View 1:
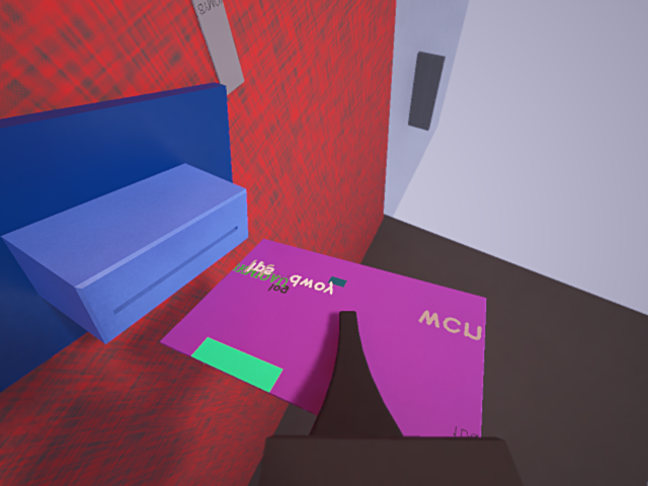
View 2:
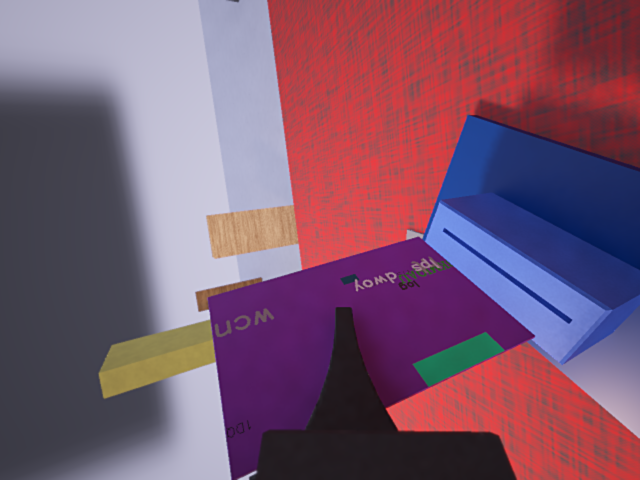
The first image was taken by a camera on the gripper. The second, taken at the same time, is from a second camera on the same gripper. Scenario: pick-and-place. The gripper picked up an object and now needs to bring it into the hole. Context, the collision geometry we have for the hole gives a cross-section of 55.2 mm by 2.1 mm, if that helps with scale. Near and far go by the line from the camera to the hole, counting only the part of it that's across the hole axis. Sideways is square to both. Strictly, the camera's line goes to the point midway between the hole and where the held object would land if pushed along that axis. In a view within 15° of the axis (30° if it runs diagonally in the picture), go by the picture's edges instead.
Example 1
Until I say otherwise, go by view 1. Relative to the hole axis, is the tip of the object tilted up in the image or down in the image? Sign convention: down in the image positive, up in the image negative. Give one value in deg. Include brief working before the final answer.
Tip at (221, 281)
50 mm back along its center line: (353, 326)
If it were straight, that would be at (346, 350)
The difference has a component of 24.0 px up in the image
At about 3.41 px/mm, that's 24.0 / 3.41 = 7.0 mm
Its tail end leans asin(7.0 / 50) = 8° that way, so its tip points down in the image
=> 8

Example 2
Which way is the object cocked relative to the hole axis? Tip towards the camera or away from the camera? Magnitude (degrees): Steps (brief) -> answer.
If it were straight, the object would be seen about 59° from end-on
It's seen about 54° from end-on
Its tail end leans 59 - 54 = 5° towards the camera, so its tip points away from the camera
=> away, 5 deg

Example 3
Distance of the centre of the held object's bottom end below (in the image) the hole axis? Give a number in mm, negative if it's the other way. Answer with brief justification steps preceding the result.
Tip at (221, 281), hole at (186, 262)
Gap along the axis ≈ 16.7 mm
Pushed straight in, it lands at (186, 262)
Its miss has a component of 0.1 px up in the image
Scale that way ≈ 2.82 px/mm
Offset = 0.1 / 2.82 = 0.0 mm
=> 0.0

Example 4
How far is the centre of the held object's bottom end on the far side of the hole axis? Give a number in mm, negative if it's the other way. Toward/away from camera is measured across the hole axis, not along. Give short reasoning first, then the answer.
View 1: tip at (221, 281), hole at (186, 262)
View 2: tip at (466, 277), hole at (496, 267)
Let g be the gap along the axis, d the offset away from view 1's camera, and s the offset downward in view 1
s ≈ 0.0 mm
In view 1 it looks 13.3 mm out along the axis: 0.79 g + 0.61 d = 13.3
In view 2 it looks 0.0 mm across the axis (down is positive): -0.93 d + 0.37 s = 0.0
Solving: g = 16.8 mm, d = 0.0 mm
=> 0.0

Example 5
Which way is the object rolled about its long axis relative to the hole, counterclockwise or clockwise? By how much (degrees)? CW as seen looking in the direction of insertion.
counterclockwise, 2 deg

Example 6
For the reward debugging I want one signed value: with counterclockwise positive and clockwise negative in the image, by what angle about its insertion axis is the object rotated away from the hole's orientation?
2°
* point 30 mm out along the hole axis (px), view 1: (250, 298)
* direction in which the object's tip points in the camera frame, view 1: [-0.91, -0.22, 0.34]
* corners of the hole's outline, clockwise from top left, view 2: (444, 227), (571, 319), (568, 323), (443, 231)
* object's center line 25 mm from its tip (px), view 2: (407, 298)
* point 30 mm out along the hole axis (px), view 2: (439, 285)
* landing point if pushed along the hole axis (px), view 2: (496, 267)

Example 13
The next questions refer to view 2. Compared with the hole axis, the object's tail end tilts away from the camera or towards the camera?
away
